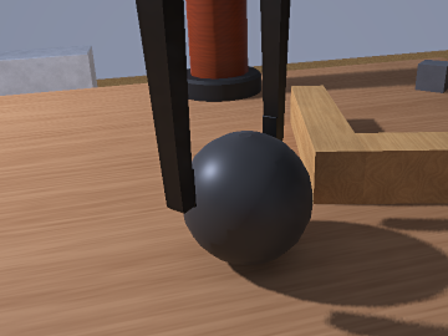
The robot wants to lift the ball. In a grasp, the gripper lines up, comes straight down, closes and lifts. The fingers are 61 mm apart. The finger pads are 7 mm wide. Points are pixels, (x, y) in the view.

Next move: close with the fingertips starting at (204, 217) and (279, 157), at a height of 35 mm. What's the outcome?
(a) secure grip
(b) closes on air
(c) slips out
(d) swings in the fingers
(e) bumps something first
a
